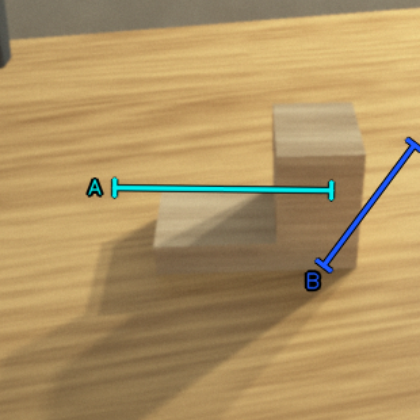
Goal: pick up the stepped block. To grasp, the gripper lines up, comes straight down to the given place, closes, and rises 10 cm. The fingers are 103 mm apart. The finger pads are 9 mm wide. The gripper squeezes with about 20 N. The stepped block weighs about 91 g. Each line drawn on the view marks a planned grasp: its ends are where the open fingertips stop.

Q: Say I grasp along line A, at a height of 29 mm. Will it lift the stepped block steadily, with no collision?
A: No.
